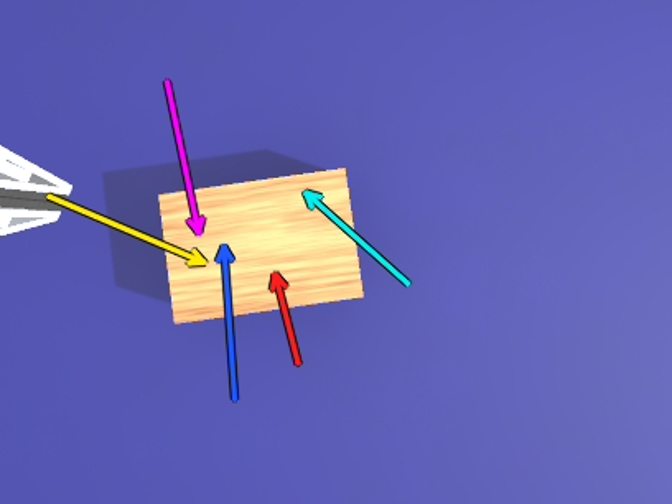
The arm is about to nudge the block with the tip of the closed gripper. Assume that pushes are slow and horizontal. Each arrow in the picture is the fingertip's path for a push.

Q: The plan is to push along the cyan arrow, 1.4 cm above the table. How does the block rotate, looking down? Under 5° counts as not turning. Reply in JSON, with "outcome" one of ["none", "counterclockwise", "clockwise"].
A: {"outcome": "counterclockwise"}
